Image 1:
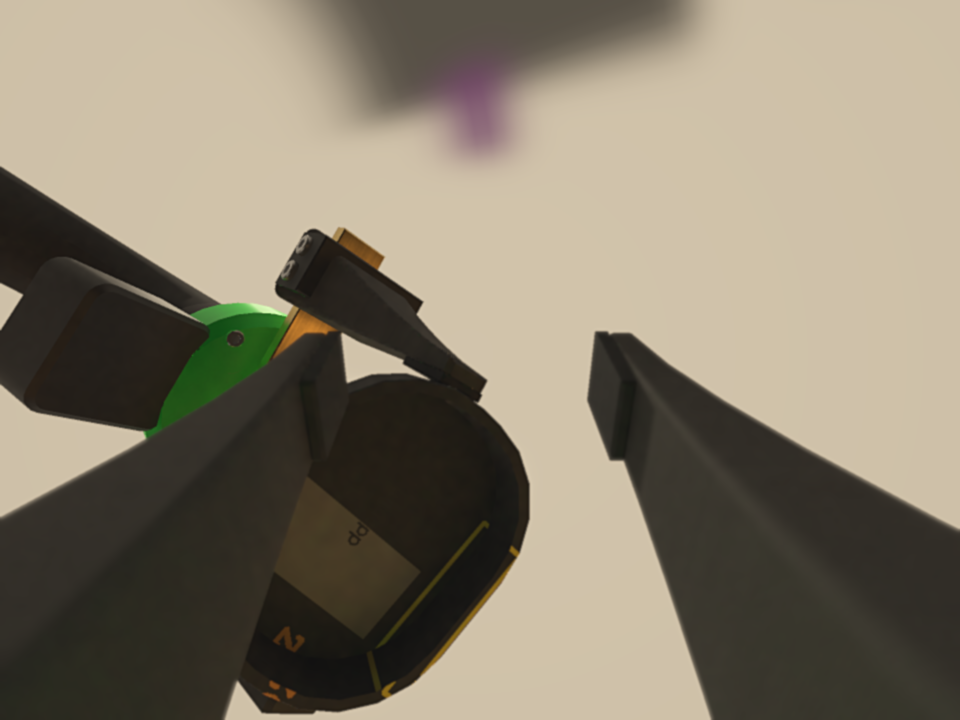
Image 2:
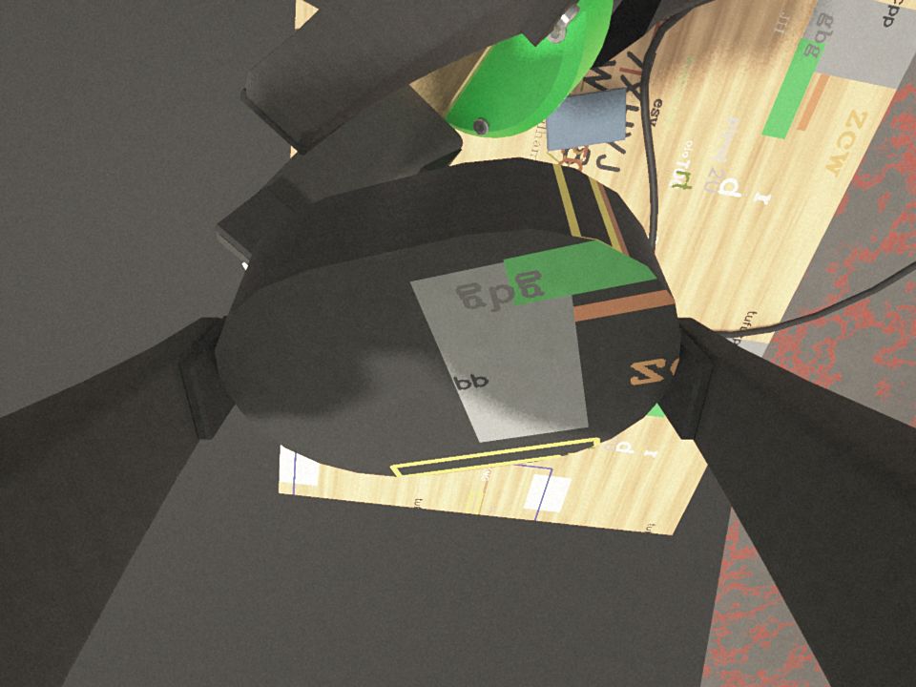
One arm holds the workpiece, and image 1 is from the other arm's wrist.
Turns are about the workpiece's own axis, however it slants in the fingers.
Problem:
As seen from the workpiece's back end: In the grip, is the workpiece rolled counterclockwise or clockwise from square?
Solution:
Counterclockwise
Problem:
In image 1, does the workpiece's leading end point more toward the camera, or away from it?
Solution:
Toward
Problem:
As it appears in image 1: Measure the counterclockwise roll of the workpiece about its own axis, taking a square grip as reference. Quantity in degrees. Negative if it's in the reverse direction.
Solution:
-15.3
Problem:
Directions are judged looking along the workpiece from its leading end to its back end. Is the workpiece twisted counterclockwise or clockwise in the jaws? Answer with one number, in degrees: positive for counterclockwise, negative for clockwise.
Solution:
-15.3
